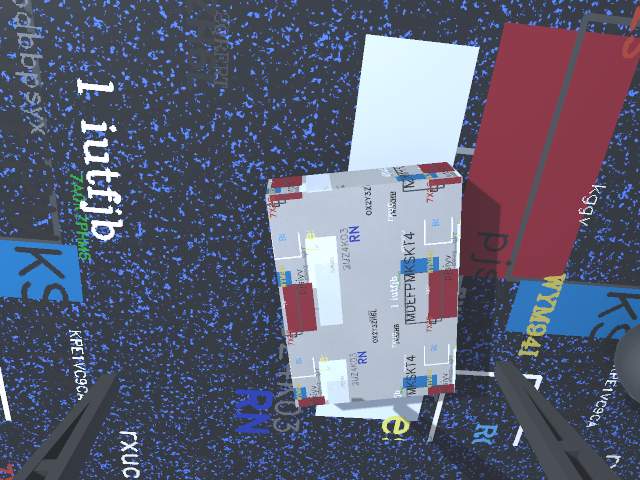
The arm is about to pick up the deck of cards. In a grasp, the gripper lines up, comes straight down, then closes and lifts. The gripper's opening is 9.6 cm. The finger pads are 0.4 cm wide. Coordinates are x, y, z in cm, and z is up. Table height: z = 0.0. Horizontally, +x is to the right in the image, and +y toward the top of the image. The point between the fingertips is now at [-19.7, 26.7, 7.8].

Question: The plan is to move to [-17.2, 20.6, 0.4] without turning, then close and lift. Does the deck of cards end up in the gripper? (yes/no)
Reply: yes

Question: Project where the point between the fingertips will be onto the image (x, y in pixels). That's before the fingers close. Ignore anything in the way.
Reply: [363, 370]

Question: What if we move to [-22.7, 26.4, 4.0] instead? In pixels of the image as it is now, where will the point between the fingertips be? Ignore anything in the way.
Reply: [215, 305]
